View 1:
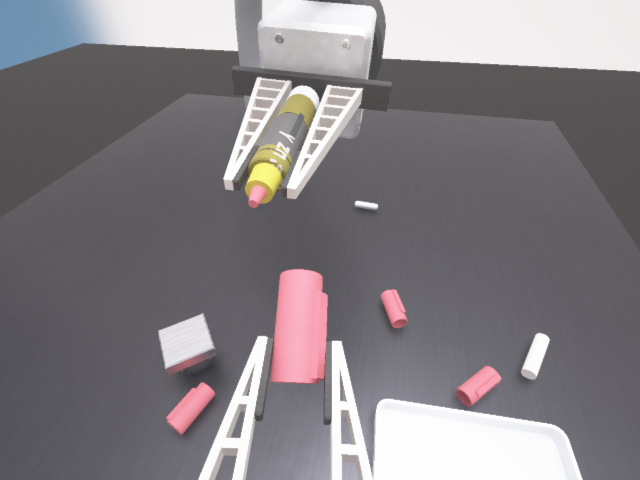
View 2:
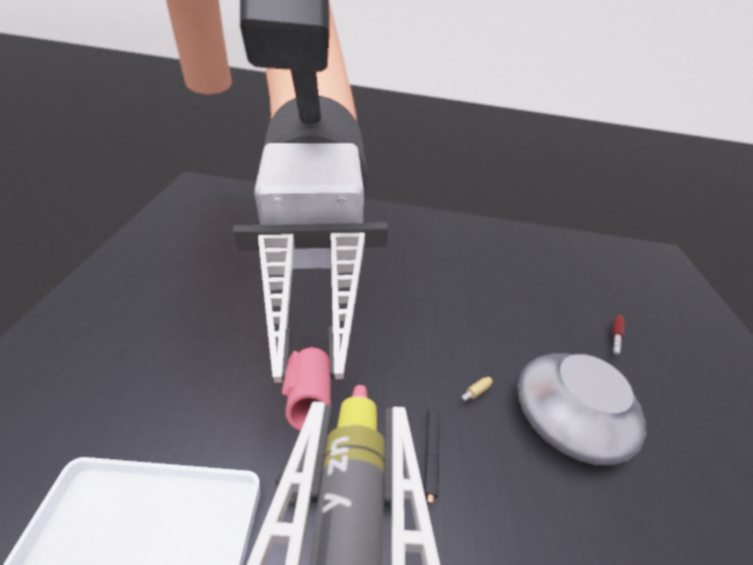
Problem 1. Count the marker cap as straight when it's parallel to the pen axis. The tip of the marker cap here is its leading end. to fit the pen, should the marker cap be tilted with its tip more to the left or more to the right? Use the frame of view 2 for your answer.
left
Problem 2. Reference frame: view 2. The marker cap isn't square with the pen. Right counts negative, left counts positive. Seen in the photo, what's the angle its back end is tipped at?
5°
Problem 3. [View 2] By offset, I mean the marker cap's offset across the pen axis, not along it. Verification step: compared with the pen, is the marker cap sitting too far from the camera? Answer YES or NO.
YES
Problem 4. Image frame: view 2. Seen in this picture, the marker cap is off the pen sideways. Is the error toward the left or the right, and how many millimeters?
Toward the left, 15.6 mm
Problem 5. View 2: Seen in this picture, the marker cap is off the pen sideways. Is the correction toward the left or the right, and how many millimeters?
Toward the right, 15.6 mm
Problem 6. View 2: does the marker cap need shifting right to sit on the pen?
yes
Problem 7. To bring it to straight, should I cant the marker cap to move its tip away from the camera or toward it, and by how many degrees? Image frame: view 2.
Tip away from the camera, 22°
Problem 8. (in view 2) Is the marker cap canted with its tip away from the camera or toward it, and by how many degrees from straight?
Tip toward the camera, 22°
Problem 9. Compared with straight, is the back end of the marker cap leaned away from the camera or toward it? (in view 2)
Away from the camera
